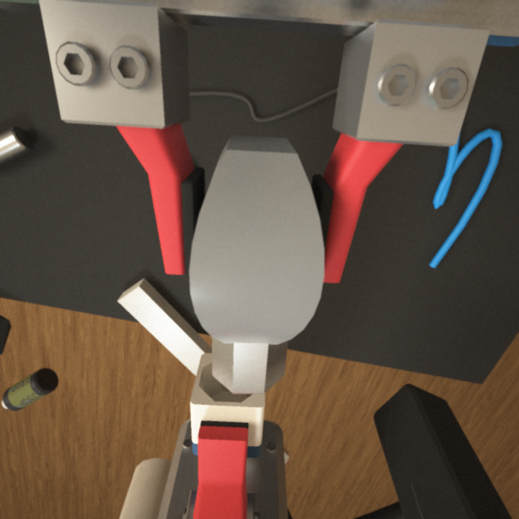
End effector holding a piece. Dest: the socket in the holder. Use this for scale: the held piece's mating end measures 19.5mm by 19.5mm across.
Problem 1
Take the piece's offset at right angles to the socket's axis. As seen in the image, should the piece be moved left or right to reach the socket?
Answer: Left

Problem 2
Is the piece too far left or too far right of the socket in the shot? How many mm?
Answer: Right, 5.3 mm

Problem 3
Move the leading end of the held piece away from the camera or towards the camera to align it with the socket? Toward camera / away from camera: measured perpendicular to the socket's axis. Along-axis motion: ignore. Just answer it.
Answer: Away

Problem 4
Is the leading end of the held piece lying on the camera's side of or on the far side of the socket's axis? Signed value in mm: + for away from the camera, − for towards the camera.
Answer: -11.2

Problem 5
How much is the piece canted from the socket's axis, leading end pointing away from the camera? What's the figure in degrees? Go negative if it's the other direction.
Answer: +2

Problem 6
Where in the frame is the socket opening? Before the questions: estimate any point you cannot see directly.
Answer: (230, 377)

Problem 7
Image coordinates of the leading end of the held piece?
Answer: (248, 367)

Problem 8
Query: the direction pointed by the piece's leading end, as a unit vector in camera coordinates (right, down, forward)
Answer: [-0.06, 0.88, 0.47]

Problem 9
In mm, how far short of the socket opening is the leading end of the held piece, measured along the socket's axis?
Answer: 15.3 mm

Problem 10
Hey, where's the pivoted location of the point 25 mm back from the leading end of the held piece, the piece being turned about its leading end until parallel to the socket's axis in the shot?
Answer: (252, 291)

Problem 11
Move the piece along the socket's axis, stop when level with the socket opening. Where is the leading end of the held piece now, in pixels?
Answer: (246, 405)
